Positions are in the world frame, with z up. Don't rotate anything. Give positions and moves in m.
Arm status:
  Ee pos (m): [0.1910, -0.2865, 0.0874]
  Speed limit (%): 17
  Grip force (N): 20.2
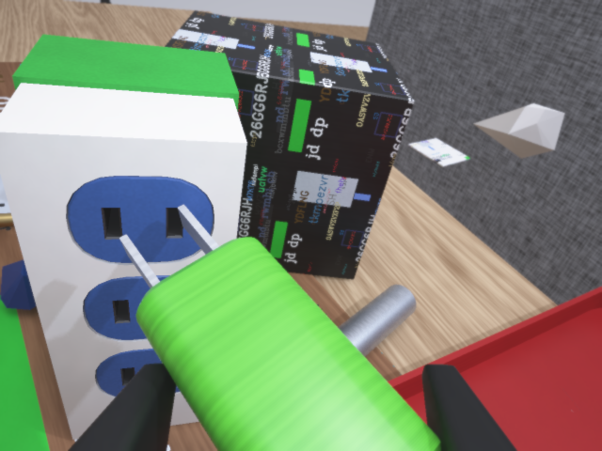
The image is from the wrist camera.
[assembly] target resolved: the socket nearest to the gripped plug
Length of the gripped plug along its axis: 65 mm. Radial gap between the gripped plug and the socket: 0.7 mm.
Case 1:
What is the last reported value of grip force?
20.2 N
